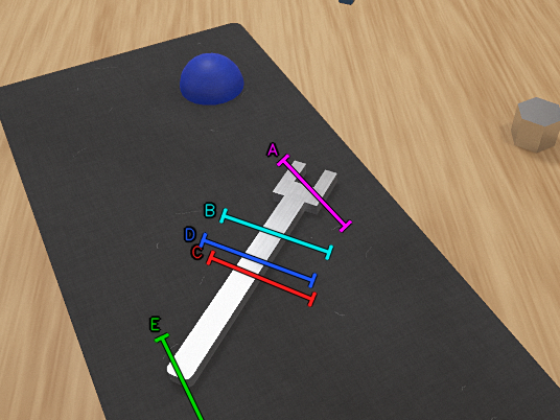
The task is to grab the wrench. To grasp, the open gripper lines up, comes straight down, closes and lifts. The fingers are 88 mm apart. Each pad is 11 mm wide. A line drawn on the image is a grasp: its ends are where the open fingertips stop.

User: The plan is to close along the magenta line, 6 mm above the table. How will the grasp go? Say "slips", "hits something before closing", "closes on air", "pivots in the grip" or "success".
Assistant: pivots in the grip
